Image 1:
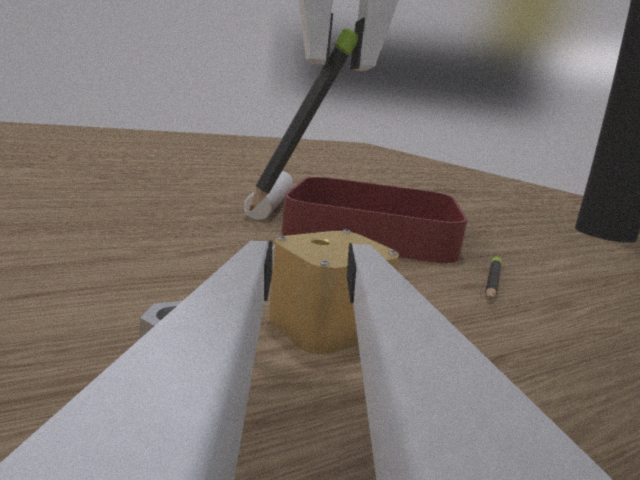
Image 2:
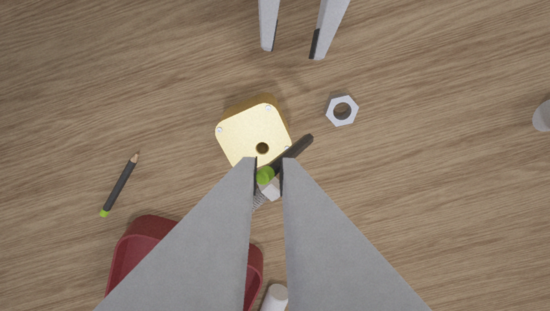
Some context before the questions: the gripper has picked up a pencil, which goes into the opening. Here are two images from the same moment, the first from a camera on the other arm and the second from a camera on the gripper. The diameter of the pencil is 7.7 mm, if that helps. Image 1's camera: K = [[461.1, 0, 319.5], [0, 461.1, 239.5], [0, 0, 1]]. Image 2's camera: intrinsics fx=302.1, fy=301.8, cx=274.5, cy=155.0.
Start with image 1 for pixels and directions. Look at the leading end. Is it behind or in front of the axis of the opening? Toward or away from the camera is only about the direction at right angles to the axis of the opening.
in front

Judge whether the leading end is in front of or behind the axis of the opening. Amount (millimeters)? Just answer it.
in front, 24.4 mm

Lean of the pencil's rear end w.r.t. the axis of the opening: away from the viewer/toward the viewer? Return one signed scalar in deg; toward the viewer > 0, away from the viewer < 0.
-1

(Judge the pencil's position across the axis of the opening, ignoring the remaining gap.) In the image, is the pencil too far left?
Yes
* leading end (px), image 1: (250, 210)
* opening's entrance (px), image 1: (320, 241)
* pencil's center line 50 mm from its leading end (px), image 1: (306, 111)
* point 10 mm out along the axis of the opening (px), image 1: (322, 222)
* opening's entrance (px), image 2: (262, 148)
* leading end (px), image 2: (313, 134)
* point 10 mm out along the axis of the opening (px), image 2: (262, 153)
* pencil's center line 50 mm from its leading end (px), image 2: (288, 155)
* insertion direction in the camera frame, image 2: [-0.01, -0.39, 0.92]
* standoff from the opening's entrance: 19.2 mm
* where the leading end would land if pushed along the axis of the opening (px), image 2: (310, 126)
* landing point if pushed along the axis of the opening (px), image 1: (247, 250)
